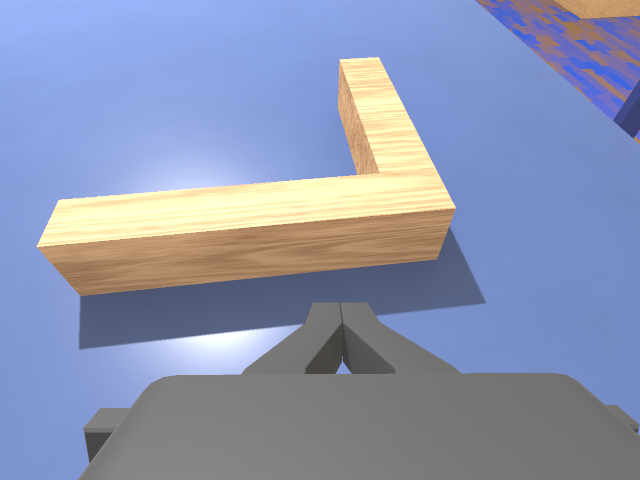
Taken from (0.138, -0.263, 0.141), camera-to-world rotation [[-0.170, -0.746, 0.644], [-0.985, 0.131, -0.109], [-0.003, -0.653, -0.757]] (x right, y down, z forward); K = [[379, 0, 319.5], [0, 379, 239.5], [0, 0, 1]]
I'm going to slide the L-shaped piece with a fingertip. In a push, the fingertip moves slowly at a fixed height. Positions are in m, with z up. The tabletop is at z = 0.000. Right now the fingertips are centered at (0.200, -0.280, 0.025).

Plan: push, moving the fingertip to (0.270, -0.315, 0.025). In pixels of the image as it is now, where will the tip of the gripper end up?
(381, 178)

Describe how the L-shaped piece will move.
It slides, and turns counterclockwise by about 15° (seen from above).

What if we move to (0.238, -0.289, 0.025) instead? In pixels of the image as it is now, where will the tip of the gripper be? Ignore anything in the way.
(341, 236)

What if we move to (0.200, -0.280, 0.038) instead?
(341, 299)

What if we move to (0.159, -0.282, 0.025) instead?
(377, 453)

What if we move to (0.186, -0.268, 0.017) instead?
(312, 375)
